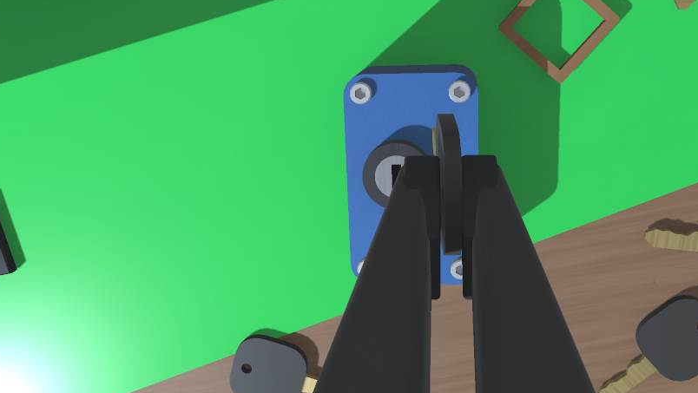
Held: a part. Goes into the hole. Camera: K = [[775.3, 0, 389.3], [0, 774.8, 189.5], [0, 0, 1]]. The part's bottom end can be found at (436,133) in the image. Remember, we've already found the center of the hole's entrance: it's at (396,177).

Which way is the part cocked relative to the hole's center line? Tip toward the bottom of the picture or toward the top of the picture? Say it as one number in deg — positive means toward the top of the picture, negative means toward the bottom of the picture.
+6

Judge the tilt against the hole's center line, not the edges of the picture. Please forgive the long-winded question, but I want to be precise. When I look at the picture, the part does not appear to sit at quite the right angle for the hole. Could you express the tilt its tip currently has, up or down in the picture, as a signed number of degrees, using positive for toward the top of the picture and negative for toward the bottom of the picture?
+6°

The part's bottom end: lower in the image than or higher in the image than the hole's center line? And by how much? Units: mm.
Higher, 19 mm

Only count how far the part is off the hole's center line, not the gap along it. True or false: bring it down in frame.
True

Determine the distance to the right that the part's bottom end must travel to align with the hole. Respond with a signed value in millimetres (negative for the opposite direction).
-13

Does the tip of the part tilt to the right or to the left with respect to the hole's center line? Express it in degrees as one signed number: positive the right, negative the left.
-6

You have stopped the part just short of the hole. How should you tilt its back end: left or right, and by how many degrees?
Left, 6°

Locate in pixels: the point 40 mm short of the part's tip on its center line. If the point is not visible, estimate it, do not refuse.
(449,190)

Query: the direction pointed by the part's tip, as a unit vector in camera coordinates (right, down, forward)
[-0.01, -0.36, 0.93]

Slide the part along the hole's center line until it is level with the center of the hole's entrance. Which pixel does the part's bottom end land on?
(440,114)
